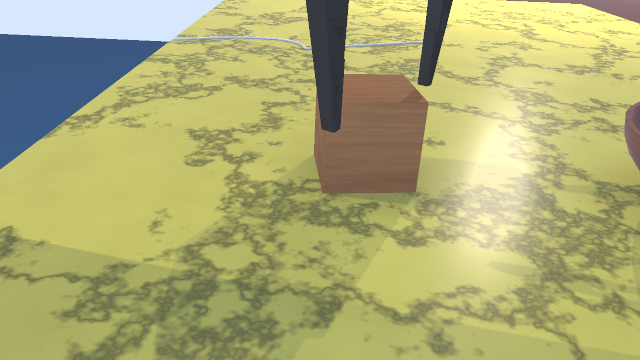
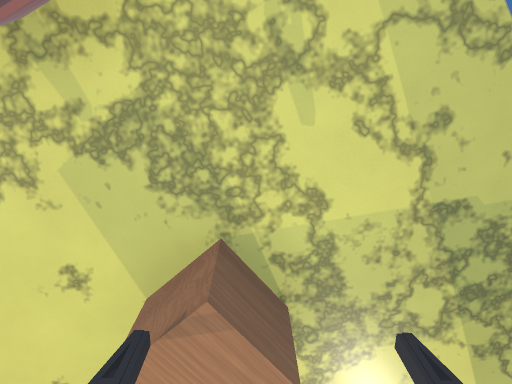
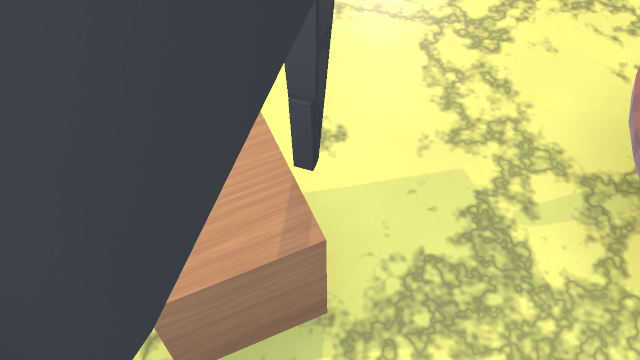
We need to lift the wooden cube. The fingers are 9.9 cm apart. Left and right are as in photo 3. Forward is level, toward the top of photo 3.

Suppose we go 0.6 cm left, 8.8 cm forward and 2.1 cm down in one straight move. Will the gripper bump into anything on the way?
Yes
